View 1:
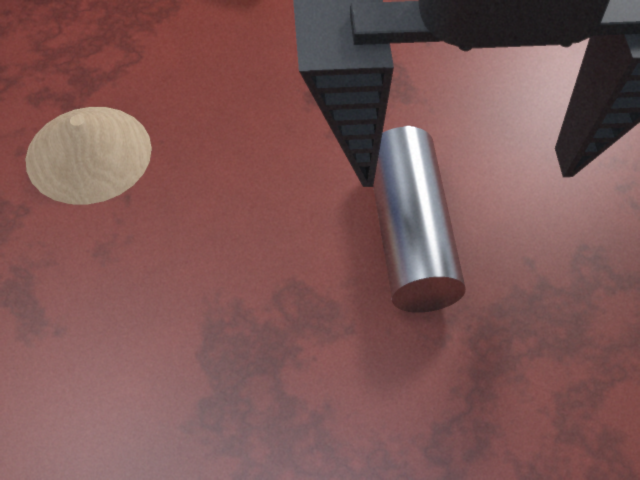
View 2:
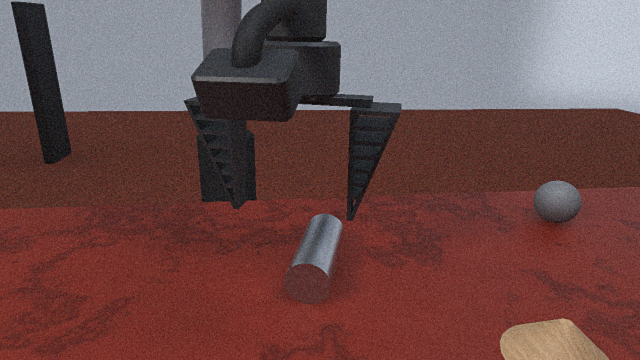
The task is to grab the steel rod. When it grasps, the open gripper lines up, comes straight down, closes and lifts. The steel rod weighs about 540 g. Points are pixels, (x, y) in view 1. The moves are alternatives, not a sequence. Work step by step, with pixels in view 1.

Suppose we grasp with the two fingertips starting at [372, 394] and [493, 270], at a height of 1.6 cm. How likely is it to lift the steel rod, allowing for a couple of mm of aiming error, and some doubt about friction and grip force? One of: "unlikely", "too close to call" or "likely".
Way in: clear.
The fingers overlap it by 1.5 cm from their tips.
They only catch its edge, so the first finger pushes it aside.
Answer: unlikely

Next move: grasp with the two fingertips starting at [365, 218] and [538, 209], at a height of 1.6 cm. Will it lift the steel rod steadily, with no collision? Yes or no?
Way in: clear.
The fingers overlap it by 1.6 cm from their tips.
Width at the pads: 3.2 cm
Once gripped, the pads press on it head-on.
Weight: about 540 g
Center of mass: [413, 217], 0.1 cm horizontally from the middle of where it's gripped
The pads can hold that.
Answer: Yes

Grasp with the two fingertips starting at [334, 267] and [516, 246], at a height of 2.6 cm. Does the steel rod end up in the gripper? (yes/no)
Way in: clear.
The fingers overlap it by 0.7 cm from their tips.
They meet a corner or a slope.
That's too steep for friction to hold.
Answer: no

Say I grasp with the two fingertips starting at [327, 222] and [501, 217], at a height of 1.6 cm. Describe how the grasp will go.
Way in: clear.
The fingers overlap it by 1.7 cm from their tips.
Width at the pads: 3.2 cm
Once gripped, the pads press on it head-on.
Weight: about 540 g
Center of mass: [413, 217], 0.1 cm horizontally from the middle of where it's gripped
The pads can hold that.
Answer: It's held firmly, and lifts cleanly.

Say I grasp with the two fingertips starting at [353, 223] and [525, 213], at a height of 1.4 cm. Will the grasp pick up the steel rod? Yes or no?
Way in: clear.
The fingers overlap it by 1.9 cm from their tips.
Width at the pads: 3.2 cm
Once gripped, the pads press on it head-on.
Weight: about 540 g
Center of mass: [413, 217], 0.0 cm horizontally from the middle of where it's gripped
The pads can hold that.
Answer: Yes

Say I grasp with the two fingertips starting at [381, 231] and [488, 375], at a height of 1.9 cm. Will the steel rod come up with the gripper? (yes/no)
Way in: a finger hits the steel rod at [398, 211].
Answer: no
